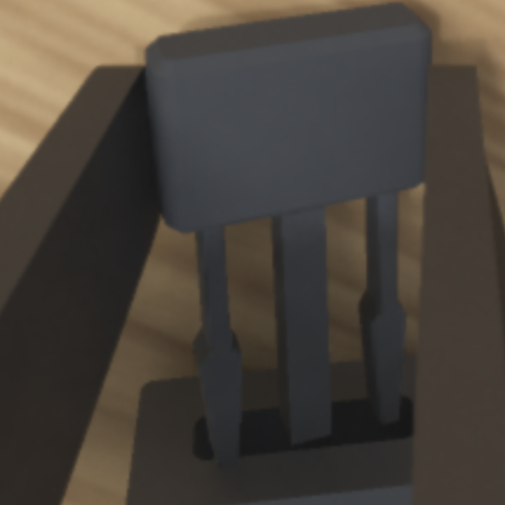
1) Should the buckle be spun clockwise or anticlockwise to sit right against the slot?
clockwise

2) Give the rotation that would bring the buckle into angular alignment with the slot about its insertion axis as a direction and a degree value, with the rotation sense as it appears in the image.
clockwise 14 deg

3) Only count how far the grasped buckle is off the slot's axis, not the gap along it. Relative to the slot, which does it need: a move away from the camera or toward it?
away

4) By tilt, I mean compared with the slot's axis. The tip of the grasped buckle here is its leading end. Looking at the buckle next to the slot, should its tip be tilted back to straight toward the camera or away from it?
Its tip should be tilted back away from the camera.

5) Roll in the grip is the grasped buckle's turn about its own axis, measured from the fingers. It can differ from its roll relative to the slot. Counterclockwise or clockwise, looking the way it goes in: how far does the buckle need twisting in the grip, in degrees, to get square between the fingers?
clockwise, 22 degrees

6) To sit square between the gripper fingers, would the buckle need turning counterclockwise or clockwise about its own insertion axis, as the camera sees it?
Clockwise
